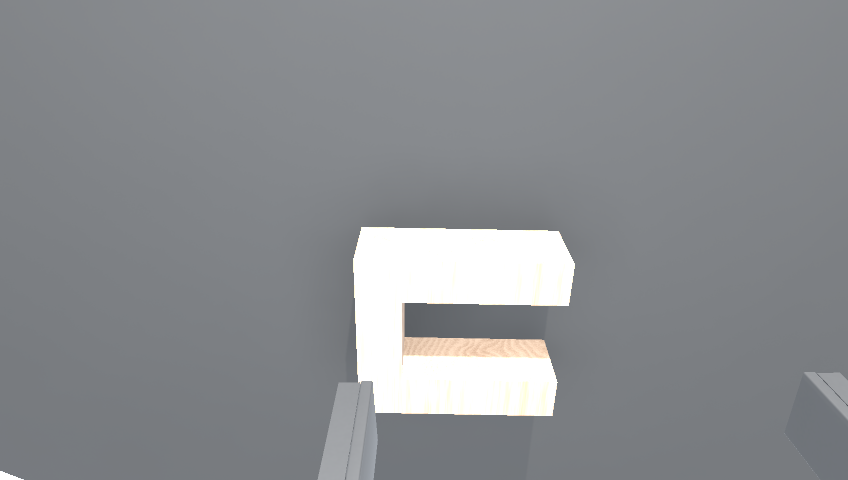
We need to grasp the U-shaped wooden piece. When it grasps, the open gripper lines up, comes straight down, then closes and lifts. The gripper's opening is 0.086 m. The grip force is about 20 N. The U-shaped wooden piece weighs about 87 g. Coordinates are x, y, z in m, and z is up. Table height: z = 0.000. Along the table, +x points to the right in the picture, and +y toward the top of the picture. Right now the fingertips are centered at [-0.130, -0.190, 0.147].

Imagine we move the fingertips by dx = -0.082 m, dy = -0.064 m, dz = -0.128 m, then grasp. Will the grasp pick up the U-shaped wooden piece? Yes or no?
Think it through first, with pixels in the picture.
Open fingertips: [226, 322] and [413, 318]
Their height above the table: 0.019 m
Way in: clear.
The fingers overlap it by 0.014 m from their tips.
Width at the pads: 0.019 m
Once gripped, the pads press on it head-on.
Weight: about 87 g
Center of mass: [443, 322], 0.029 m horizontally from the middle of where it's gripped
The pads can hold that.
Answer: Yes

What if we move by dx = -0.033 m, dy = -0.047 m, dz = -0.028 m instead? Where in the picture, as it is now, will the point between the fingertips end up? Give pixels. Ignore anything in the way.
[422, 465]

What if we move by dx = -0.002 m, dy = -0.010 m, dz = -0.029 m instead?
[542, 358]
